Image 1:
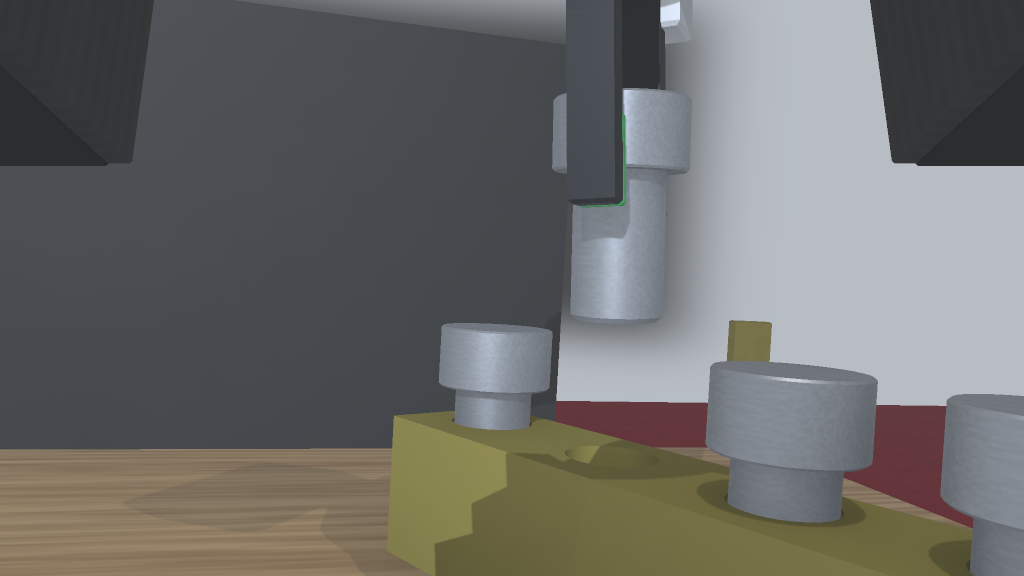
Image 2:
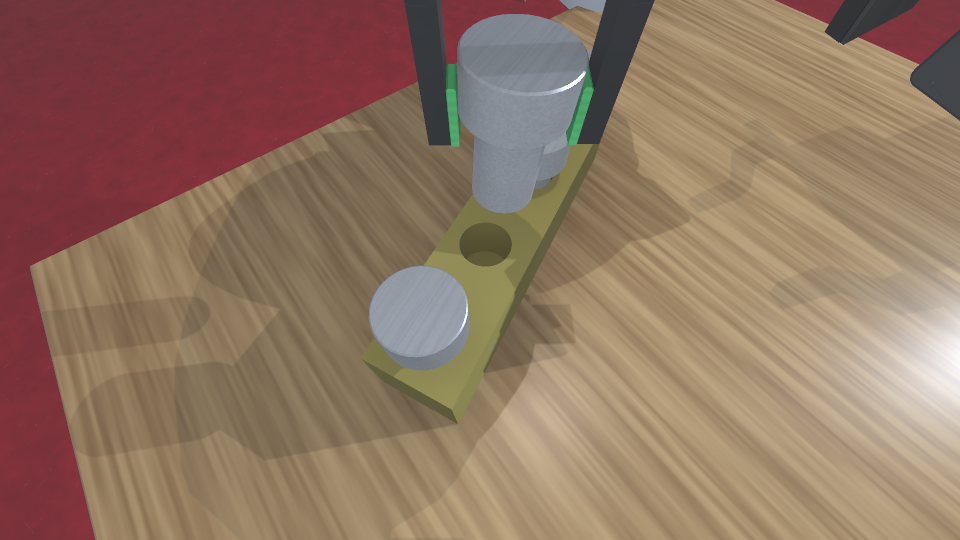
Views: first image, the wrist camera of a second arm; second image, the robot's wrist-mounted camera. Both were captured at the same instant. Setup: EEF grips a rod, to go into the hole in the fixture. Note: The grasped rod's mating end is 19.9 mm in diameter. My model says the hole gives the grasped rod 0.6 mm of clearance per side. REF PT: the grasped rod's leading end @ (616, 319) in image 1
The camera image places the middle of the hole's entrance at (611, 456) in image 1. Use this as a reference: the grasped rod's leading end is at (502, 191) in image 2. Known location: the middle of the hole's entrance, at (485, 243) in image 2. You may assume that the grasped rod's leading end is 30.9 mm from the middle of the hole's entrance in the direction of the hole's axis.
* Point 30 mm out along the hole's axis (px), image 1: (619, 322)
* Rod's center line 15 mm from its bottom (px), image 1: (618, 250)
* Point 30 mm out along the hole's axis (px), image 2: (486, 194)
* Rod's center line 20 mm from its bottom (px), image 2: (509, 144)
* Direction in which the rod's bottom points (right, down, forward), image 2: [-0.05, 0.47, 0.88]
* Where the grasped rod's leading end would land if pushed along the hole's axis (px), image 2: (498, 242)
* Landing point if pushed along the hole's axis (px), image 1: (607, 460)
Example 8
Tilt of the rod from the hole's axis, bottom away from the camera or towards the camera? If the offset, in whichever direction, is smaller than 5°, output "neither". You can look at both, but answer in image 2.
neither
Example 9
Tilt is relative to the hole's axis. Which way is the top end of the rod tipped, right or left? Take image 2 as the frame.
It's tipped right.
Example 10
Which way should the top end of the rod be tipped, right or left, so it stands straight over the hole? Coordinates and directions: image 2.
It should be tipped left.
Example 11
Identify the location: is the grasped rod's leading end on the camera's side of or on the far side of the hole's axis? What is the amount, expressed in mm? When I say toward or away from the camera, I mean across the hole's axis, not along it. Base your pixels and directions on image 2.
0.9 mm to the far side
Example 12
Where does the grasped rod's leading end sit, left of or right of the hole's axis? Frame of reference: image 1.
Left
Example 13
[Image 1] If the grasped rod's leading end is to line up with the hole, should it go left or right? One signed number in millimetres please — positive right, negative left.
0.8
